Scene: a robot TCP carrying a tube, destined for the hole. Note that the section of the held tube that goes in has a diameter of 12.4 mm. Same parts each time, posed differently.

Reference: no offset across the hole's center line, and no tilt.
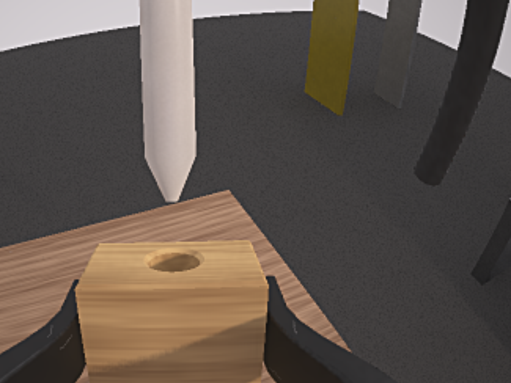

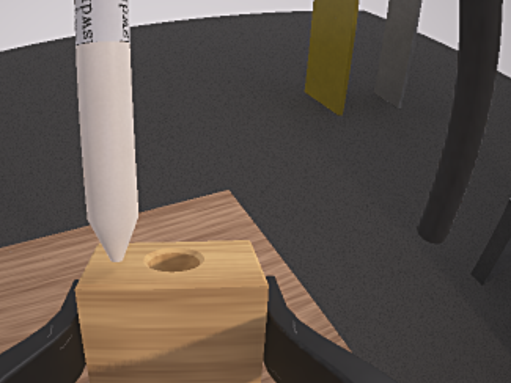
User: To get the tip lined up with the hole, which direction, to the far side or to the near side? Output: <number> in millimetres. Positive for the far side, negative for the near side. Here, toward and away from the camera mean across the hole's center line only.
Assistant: 4.5
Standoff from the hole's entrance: 2.7 mm

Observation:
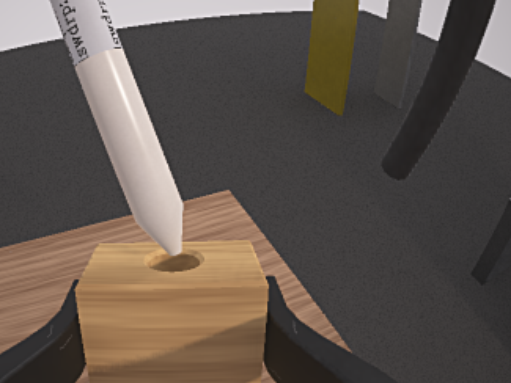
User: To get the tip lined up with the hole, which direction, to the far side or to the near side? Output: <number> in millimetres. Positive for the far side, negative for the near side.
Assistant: 3.2
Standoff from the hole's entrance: 3.0 mm

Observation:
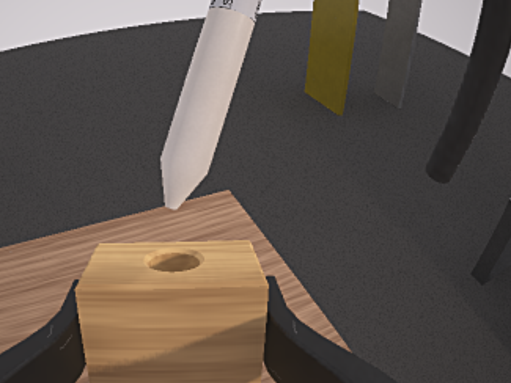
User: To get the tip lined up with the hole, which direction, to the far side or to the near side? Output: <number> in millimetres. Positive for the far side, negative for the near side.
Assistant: -1.8
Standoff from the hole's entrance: 13.5 mm

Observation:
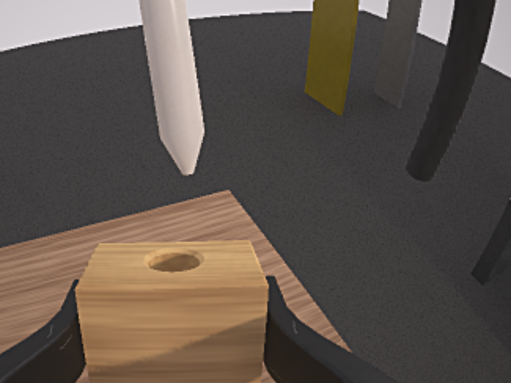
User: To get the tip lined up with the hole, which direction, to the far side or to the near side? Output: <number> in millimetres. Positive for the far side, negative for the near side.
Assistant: -15.6
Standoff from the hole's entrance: 19.3 mm

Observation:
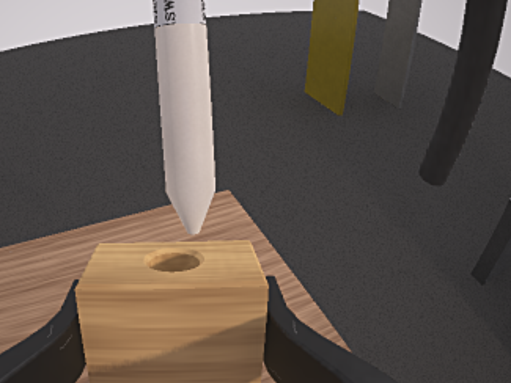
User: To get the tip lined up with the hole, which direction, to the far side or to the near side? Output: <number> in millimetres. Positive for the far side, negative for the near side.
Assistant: -1.3
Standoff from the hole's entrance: 6.8 mm

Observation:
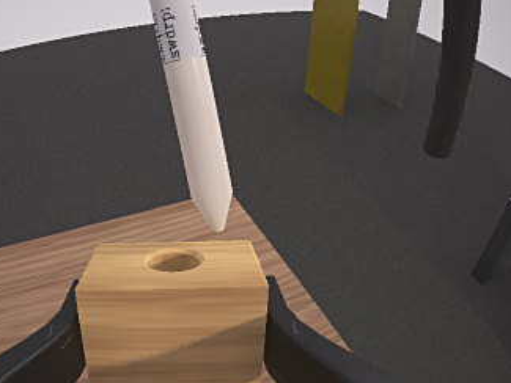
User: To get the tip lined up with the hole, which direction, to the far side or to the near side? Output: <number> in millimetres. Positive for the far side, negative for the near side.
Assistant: -20.7
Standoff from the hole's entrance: 0.4 mm

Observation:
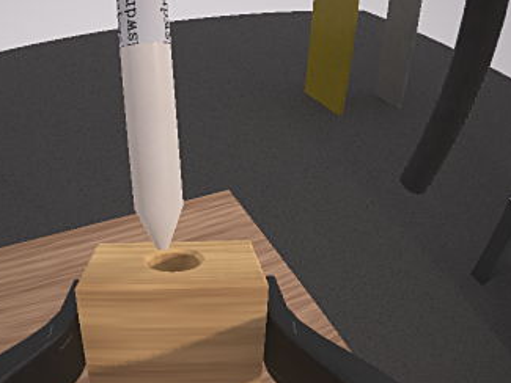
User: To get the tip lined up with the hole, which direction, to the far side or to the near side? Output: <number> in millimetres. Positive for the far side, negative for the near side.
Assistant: -1.6
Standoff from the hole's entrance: 2.6 mm
